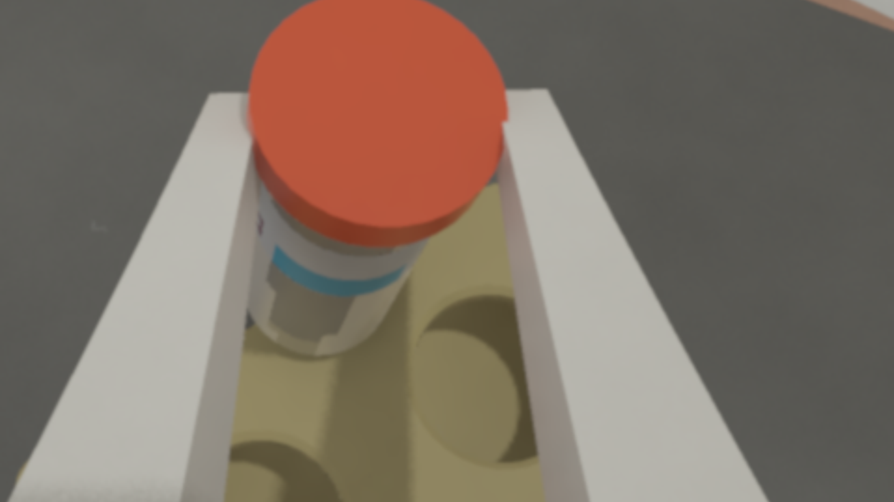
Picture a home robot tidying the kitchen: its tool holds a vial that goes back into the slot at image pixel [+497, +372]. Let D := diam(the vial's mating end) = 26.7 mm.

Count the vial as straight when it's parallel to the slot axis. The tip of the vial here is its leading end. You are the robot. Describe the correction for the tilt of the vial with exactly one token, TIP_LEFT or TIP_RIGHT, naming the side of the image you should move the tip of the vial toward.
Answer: TIP_RIGHT
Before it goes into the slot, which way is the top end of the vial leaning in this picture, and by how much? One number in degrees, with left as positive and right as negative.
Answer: -7.5°
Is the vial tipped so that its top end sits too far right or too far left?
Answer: right
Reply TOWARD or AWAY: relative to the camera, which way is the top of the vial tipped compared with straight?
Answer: TOWARD
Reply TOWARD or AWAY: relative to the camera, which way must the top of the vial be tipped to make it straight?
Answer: AWAY
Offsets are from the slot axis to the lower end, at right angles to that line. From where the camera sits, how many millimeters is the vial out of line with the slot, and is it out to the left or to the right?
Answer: 33.6 mm, to the left
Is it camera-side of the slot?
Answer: No.
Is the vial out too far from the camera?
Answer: Yes
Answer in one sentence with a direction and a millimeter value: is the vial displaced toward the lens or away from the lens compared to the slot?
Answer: It is displaced 7.8 mm away from the lens.
